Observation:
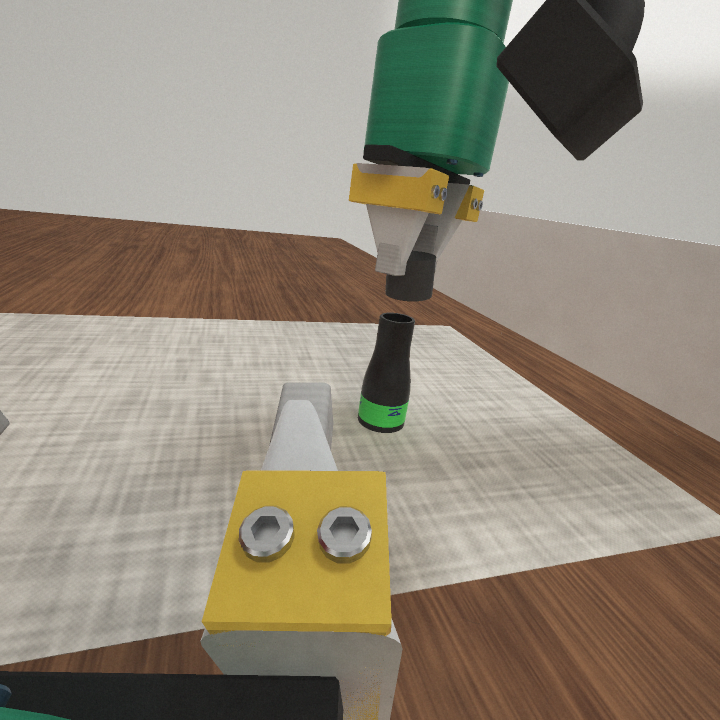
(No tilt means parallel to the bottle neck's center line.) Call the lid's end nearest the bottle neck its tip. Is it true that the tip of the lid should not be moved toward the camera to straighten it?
No
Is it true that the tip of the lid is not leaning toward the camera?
Yes
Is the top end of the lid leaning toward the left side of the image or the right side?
Left side
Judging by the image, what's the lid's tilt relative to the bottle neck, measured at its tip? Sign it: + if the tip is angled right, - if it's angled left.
4.7°
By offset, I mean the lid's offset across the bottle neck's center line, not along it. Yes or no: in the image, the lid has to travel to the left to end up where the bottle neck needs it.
Yes
